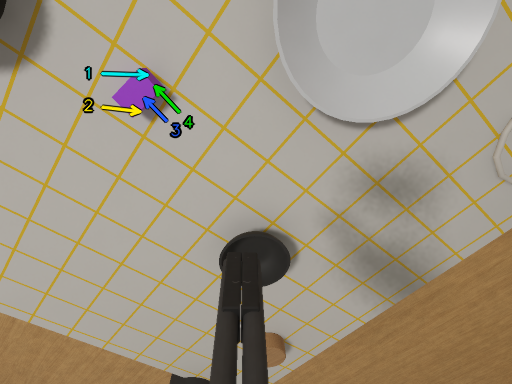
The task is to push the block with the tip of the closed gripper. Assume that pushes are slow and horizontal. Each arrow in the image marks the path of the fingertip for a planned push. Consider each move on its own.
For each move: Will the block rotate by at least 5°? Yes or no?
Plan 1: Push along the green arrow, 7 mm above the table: Yes
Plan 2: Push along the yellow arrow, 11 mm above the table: Yes
